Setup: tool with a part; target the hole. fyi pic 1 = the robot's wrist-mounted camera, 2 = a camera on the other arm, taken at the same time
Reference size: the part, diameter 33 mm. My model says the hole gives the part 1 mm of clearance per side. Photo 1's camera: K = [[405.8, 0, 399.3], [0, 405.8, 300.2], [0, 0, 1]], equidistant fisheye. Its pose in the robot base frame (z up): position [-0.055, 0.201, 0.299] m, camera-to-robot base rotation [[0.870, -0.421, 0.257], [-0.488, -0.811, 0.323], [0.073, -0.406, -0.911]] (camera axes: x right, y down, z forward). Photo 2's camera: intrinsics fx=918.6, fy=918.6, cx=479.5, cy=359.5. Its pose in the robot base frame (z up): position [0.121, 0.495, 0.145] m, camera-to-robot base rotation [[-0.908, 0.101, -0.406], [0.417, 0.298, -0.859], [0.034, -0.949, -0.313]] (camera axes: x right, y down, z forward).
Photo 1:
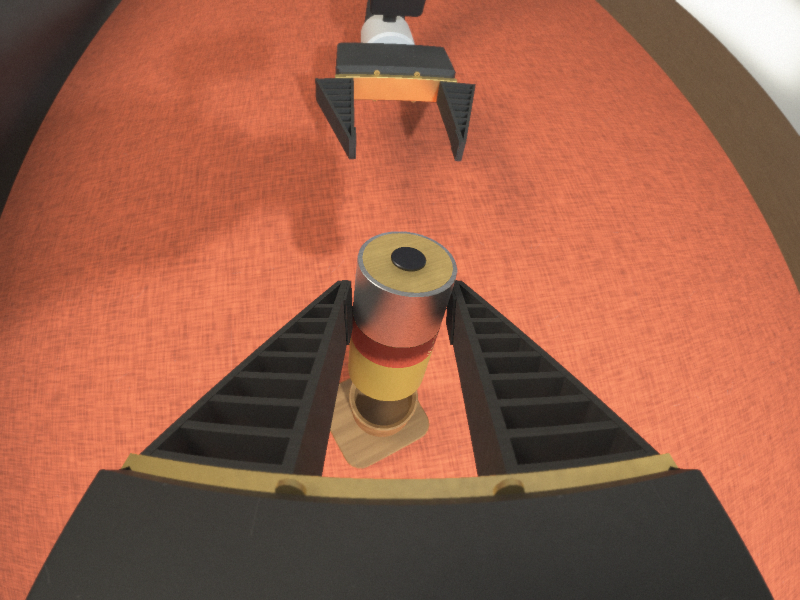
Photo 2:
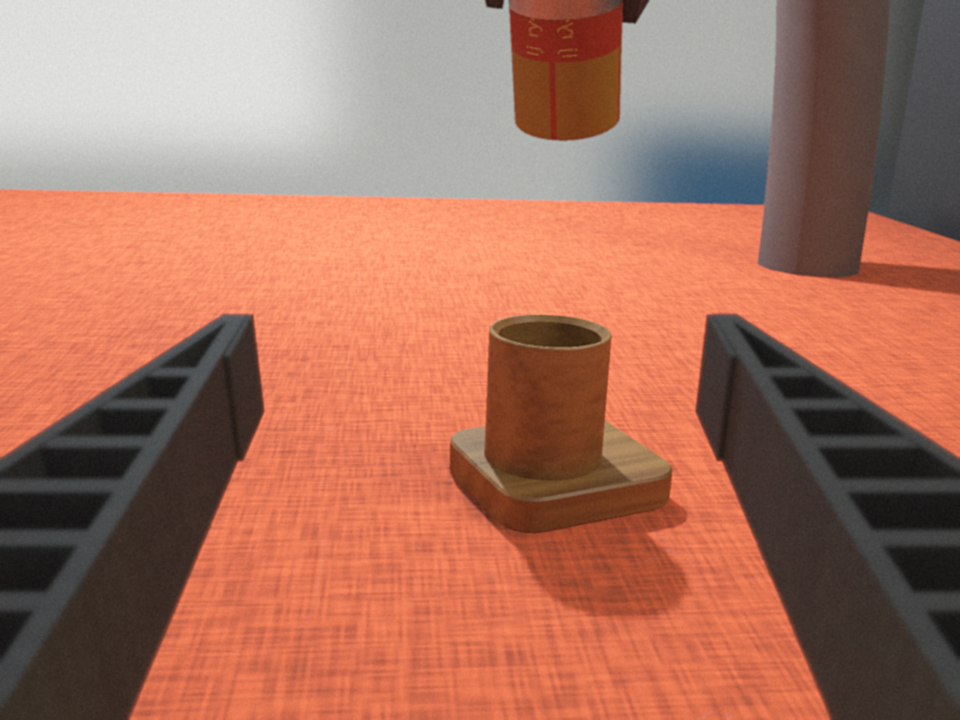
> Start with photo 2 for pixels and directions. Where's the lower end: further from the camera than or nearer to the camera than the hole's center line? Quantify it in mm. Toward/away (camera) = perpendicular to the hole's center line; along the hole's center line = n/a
1 mm further
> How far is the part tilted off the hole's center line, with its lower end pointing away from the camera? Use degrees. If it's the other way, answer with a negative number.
21
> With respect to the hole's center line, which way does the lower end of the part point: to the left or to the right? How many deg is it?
4° right
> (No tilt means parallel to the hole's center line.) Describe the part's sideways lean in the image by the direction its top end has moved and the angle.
Left, 4°
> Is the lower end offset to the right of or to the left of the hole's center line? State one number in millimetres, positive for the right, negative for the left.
1
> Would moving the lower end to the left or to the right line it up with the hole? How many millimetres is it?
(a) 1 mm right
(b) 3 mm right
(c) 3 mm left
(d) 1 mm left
d
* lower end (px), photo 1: (386, 368)
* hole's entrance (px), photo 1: (383, 396)
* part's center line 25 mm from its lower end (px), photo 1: (393, 331)
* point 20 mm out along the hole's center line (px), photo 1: (384, 389)
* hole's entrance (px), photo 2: (550, 330)
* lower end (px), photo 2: (567, 118)
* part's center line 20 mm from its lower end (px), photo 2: (566, 55)
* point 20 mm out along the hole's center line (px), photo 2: (553, 272)
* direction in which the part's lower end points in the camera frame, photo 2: [0.07, 0.78, 0.62]
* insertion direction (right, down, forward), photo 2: [-0.03, 0.95, 0.31]
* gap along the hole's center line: 69 mm
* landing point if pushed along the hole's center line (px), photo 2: (554, 329)
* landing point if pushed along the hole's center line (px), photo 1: (381, 397)
